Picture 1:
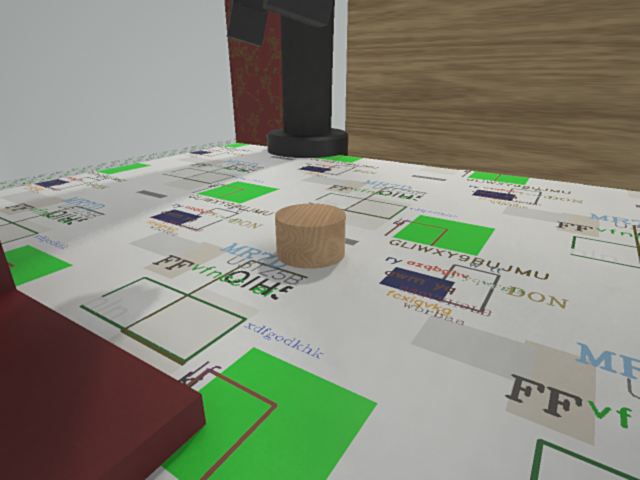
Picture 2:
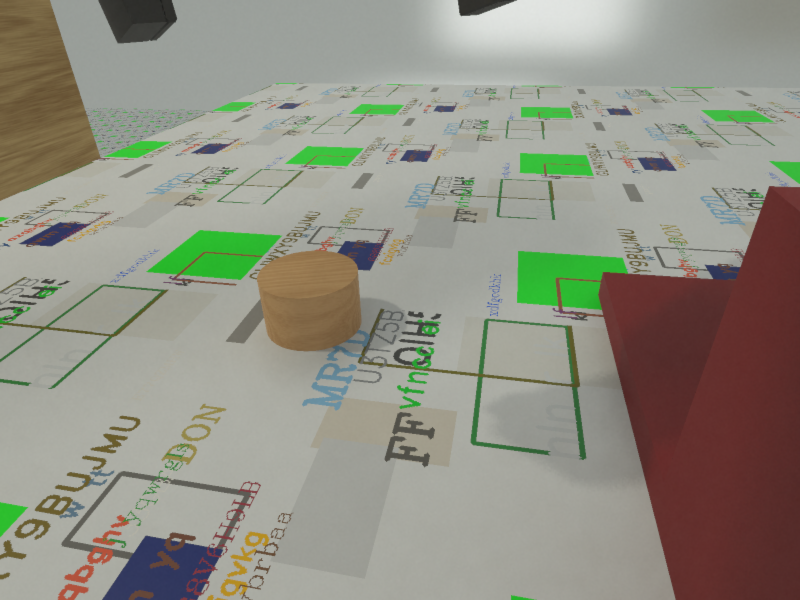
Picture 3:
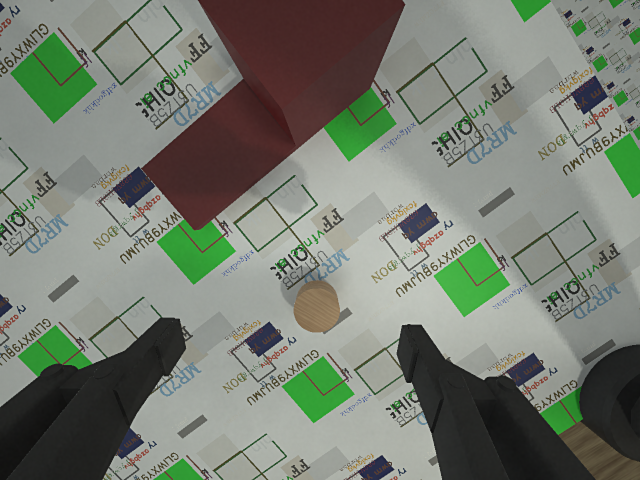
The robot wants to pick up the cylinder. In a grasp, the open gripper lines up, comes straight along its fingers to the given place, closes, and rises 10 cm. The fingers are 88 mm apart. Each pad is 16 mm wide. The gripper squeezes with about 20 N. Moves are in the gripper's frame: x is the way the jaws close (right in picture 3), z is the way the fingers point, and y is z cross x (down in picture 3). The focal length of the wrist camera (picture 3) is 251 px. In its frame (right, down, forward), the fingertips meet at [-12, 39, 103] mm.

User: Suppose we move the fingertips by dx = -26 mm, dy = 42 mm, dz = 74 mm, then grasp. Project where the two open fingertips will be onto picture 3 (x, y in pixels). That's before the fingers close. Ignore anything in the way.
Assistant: [208, 304] and [326, 307]

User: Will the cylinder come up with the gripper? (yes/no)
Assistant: no
